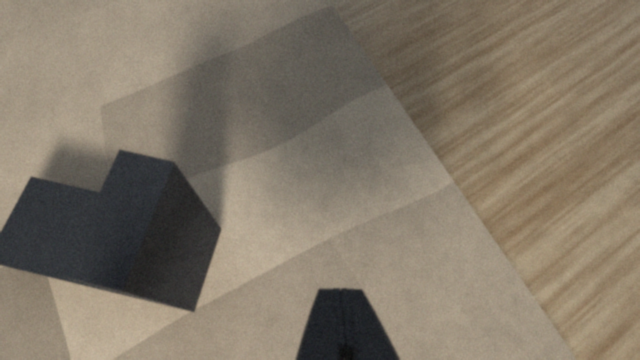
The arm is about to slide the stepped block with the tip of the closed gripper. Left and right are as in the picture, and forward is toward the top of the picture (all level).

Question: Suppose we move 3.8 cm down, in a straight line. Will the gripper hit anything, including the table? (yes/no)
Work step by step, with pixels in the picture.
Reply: Path of the gripper's tip: [339, 295] to [330, 306]
Height above the table: 5.2 cm to 1.5 cm
Nothing is in the way.
Answer: no

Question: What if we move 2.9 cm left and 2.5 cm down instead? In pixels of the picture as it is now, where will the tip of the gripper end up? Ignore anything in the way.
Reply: [246, 303]

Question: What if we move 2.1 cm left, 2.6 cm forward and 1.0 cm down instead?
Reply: [272, 216]

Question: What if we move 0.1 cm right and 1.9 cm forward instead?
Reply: [342, 228]

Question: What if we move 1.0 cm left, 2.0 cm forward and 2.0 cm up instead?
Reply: [304, 202]
